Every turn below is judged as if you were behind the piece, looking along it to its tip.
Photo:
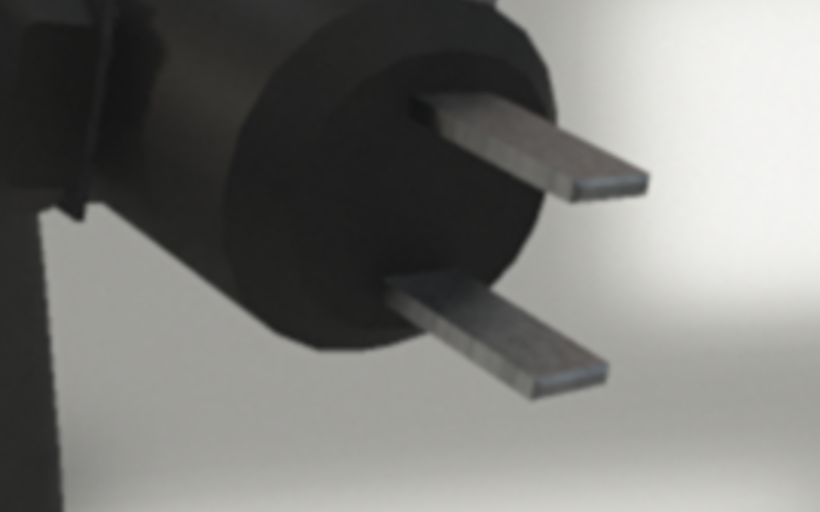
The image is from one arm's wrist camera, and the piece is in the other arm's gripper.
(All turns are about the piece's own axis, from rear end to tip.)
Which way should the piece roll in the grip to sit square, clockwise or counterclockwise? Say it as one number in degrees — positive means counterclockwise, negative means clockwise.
+5

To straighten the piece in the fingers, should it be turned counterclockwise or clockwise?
Counterclockwise
